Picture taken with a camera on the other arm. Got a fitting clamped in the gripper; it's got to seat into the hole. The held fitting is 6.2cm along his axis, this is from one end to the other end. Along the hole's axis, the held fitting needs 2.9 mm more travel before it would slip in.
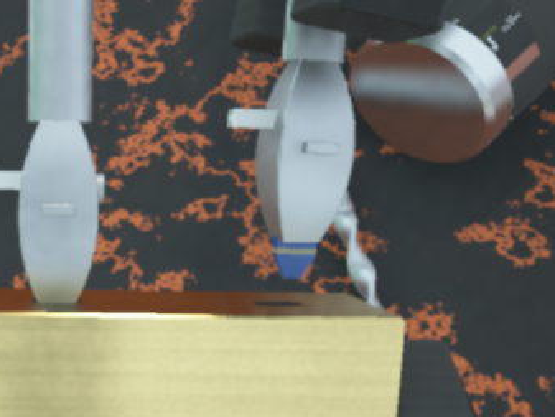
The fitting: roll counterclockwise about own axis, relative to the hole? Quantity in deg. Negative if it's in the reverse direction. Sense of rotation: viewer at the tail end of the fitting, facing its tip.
6
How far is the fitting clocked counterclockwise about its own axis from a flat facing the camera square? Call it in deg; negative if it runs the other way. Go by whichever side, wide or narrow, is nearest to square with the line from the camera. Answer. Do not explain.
26
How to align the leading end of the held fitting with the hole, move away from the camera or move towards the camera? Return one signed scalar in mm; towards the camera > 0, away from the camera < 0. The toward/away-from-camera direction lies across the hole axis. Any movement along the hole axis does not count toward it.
3.9
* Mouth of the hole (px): (278, 303)
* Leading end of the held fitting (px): (290, 277)
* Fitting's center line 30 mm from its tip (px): (314, 44)
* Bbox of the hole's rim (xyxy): [254, 301, 302, 305]
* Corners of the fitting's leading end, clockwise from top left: (281, 276), (298, 277), (300, 278), (283, 277)
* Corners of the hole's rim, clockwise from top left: (254, 301), (297, 302), (302, 305), (258, 304)
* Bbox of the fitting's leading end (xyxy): [281, 276, 300, 278]
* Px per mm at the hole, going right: 8.1
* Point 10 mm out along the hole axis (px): (283, 227)
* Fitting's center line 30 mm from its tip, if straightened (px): (306, 45)
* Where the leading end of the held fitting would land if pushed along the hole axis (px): (289, 299)
